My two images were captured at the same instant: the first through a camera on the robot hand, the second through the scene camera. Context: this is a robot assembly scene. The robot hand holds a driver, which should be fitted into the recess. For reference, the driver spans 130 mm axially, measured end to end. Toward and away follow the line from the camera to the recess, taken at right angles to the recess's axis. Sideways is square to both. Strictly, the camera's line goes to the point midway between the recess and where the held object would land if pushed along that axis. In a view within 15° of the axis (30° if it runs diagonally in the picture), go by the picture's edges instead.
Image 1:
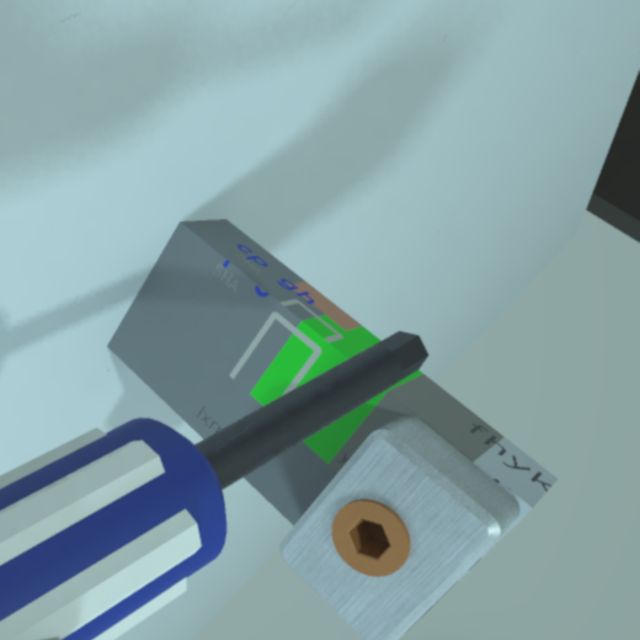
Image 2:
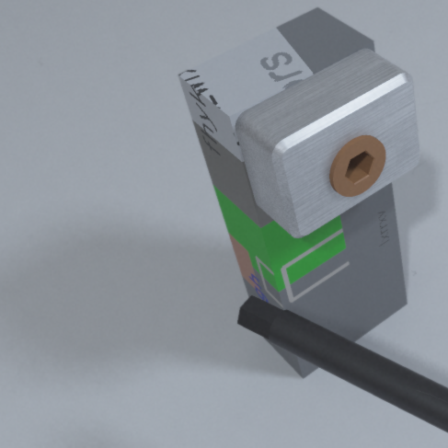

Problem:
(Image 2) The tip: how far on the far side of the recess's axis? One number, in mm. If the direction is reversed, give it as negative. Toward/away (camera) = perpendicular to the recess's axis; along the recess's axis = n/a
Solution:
-1
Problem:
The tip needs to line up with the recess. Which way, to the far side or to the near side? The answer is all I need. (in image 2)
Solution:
far side
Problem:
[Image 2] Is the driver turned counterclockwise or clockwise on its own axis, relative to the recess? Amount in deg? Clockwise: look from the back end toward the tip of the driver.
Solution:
0 degrees
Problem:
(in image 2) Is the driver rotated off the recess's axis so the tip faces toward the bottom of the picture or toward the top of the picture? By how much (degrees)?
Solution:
down, 15 degrees
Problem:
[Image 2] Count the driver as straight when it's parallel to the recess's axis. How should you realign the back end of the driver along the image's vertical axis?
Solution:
Tilt it down
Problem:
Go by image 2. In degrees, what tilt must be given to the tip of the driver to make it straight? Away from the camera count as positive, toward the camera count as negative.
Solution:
+11°
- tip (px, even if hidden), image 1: (410, 349)
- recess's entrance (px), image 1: (368, 539)
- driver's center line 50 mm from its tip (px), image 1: (246, 444)
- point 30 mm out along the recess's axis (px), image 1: (310, 585)
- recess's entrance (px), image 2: (360, 167)
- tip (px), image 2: (247, 310)
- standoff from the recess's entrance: 4 mm
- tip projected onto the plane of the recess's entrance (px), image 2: (237, 300)
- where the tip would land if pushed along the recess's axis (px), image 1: (417, 346)
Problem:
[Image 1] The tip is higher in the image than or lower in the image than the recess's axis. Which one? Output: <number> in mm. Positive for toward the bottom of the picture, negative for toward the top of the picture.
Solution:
-28
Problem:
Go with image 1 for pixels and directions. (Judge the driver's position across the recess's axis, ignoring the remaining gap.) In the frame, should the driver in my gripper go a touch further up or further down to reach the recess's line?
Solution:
down
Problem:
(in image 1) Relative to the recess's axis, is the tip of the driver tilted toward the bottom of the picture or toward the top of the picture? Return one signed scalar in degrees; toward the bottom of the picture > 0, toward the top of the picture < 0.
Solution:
-2
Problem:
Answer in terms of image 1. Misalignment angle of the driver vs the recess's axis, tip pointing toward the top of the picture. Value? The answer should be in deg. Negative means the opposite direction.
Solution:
+2
